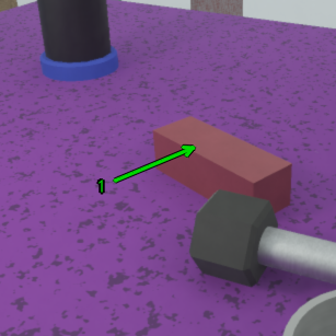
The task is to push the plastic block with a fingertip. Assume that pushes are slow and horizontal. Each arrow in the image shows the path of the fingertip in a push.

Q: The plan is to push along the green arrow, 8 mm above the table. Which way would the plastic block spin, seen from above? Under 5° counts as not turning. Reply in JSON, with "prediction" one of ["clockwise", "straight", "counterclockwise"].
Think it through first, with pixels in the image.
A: The push goes from (115, 180) to (192, 147).
In the image, it goes mostly right.
The center of mass is at (219, 166). Projected to the push's height, it's at (219, 176).
The push's line passes above the center of mass.
Pushing right, above the center of mass, turns it clockwise.
Answer: {"prediction": "clockwise"}
